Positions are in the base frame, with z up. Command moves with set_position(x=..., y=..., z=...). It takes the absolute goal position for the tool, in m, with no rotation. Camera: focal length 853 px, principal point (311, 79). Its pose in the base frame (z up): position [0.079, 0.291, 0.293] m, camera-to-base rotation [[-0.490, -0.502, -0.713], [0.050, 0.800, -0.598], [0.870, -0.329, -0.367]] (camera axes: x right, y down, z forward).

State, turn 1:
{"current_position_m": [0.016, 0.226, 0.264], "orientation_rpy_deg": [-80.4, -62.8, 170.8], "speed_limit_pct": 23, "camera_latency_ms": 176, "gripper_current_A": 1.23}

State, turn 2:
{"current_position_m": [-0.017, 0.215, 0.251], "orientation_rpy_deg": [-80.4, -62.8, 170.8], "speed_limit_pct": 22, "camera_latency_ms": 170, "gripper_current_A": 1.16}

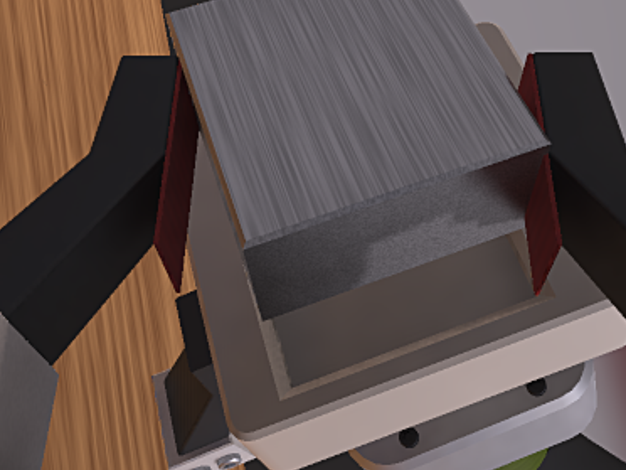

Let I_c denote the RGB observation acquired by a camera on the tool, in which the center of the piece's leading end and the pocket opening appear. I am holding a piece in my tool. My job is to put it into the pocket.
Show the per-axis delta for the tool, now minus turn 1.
[-0.033, -0.011, -0.013]
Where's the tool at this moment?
[-0.017, 0.215, 0.251]
